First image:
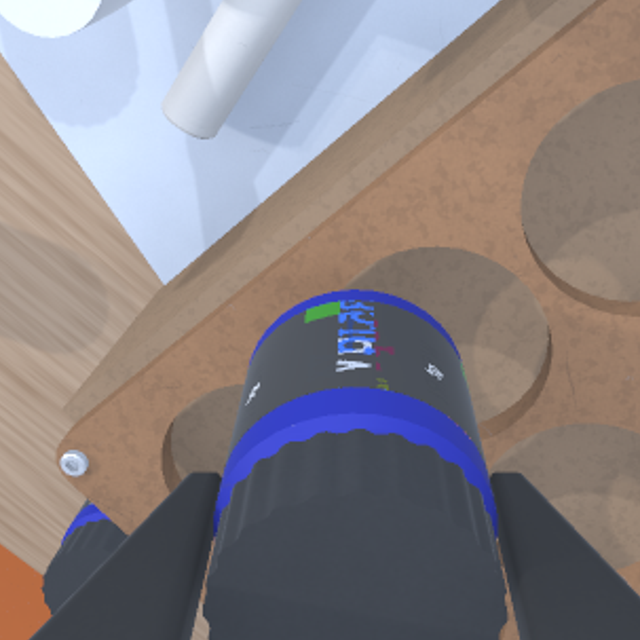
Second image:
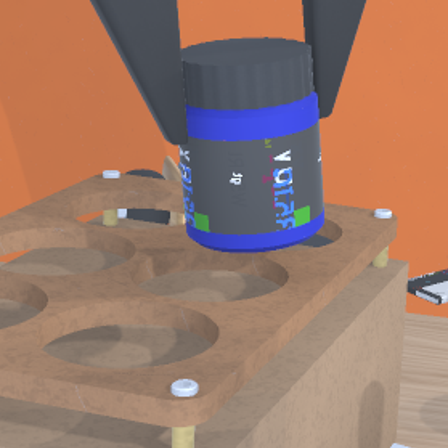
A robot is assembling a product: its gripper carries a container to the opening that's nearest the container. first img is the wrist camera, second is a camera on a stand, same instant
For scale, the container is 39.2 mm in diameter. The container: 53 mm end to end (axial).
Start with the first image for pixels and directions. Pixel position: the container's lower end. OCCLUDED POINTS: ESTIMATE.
(355, 381)

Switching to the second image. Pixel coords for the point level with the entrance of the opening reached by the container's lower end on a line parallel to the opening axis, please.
(255, 266)

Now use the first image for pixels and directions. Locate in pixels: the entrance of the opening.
(436, 352)

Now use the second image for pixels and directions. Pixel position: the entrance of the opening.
(210, 274)

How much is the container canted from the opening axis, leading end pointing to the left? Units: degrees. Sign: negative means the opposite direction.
-6.2

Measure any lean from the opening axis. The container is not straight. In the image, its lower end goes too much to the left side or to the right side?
right

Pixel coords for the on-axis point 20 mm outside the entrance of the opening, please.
(212, 206)

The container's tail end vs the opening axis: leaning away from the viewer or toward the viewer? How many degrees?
2.2° toward

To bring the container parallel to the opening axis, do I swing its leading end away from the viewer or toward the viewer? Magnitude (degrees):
2.2° toward

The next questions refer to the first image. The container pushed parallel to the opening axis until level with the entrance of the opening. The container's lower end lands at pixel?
(362, 352)

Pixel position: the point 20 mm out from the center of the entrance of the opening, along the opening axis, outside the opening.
(433, 409)

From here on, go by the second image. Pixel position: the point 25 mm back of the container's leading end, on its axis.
(250, 147)

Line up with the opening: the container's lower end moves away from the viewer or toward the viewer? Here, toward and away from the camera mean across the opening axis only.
toward

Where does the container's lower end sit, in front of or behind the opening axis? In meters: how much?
0.007 m behind

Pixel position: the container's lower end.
(256, 230)

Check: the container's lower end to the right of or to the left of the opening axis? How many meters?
0.012 m right

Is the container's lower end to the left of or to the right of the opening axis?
right
